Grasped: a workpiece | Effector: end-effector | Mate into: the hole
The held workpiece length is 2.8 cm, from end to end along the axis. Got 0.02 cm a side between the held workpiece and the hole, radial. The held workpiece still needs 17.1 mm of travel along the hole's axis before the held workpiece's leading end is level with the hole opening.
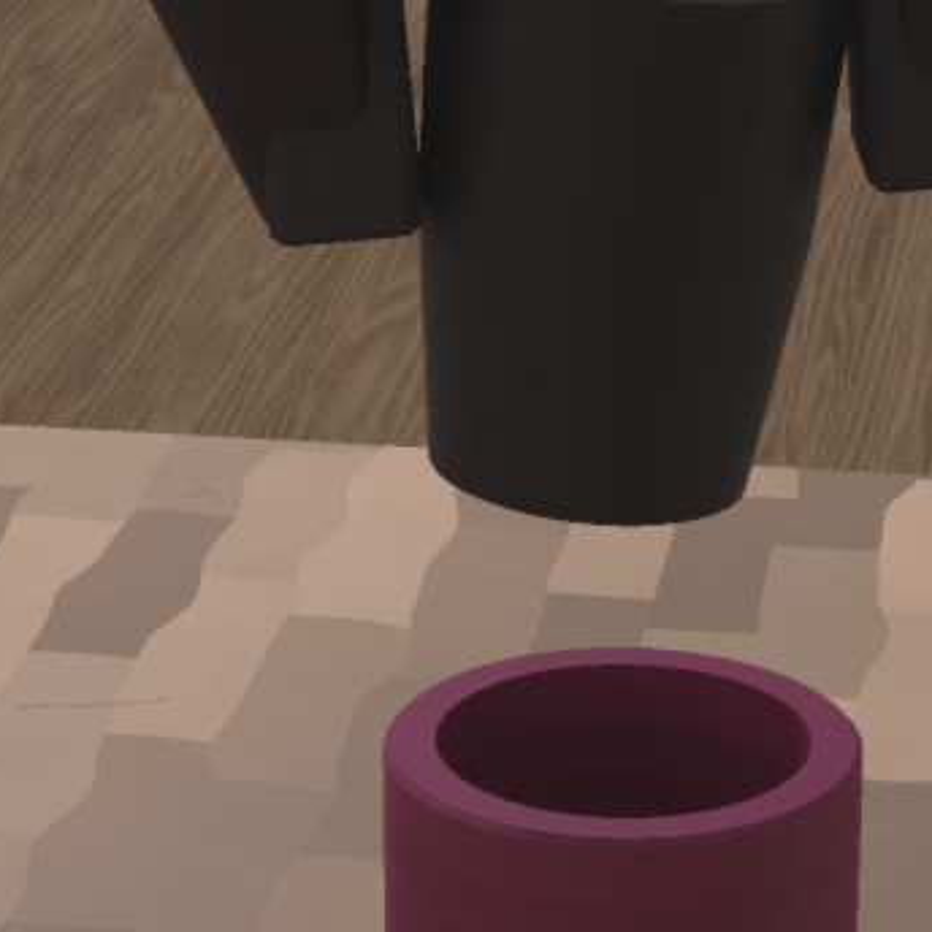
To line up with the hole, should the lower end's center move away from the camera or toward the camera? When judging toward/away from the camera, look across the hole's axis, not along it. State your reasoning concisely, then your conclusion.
Lower end at (587, 467), hole at (623, 738)
Gap along the axis ≈ 17.1 mm
Pushed straight in, it lands at (585, 767)
Its miss has a component of 29.2 px toward the camera
Scale that way ≈ 7.63 px/mm
Offset = 29.2 / 7.63 = 3.8 mm
Final answer: away
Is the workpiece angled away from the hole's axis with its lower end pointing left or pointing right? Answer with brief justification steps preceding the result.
Lower end at (587, 467)
20 mm back along its center line: (628, 95)
If it were straight, that would be at (590, 94)
The difference has a component of 38.5 px right
At about 19.91 px/mm, that's 38.5 / 19.91 = 1.9 mm
Its top leans asin(1.9 / 20) = 5° that way, so its lower end points left
Final answer: left
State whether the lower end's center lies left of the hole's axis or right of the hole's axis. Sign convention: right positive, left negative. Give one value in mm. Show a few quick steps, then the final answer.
Lower end at (587, 467), hole at (623, 738)
Gap along the axis ≈ 17.1 mm
Pushed straight in, it lands at (585, 767)
Its miss has a component of 38.2 px left
Scale that way ≈ 18.52 px/mm
Offset = 38.2 / 18.52 = 2.1 mm
Final answer: -2.1
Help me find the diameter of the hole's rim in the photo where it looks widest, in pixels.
375
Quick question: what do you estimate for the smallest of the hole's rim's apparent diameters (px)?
153
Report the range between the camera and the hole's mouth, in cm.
24.1 cm
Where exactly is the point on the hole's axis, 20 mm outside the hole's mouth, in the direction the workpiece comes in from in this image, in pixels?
(627, 390)
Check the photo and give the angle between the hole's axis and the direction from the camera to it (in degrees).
66
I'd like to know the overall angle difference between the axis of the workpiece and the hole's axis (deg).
6
